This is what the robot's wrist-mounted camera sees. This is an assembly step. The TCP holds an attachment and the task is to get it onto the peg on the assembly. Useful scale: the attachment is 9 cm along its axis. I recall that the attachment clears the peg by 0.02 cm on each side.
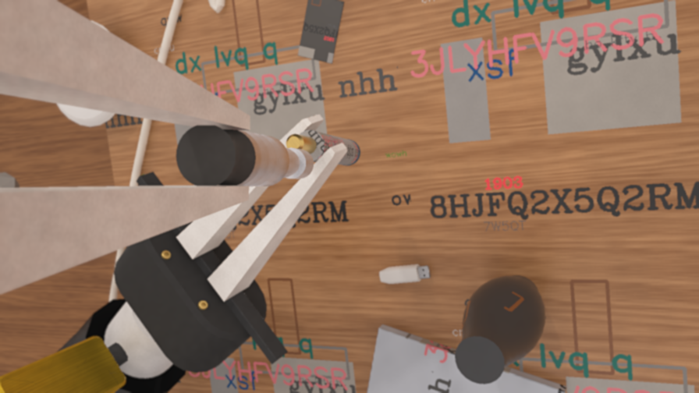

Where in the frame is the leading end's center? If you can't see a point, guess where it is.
(299, 164)
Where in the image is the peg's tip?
(293, 143)
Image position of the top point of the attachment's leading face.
(301, 149)
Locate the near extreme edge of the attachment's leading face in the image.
(313, 165)
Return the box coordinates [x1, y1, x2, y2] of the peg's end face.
[287, 136, 300, 149]
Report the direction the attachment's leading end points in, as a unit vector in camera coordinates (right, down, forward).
[0.20, -0.03, 0.98]
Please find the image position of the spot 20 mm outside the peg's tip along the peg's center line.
(276, 139)
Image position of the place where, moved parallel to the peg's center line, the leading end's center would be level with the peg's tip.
(301, 164)
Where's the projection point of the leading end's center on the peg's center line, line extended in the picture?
(291, 142)
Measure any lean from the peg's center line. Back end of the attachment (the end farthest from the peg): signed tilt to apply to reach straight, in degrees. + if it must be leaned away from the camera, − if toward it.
3°
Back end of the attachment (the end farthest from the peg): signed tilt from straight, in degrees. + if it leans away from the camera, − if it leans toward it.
-3°
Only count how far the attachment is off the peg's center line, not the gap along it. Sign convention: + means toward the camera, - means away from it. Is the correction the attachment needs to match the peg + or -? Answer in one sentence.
The correction is -.
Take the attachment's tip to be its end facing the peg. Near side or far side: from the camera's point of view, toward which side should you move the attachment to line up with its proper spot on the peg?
Far side
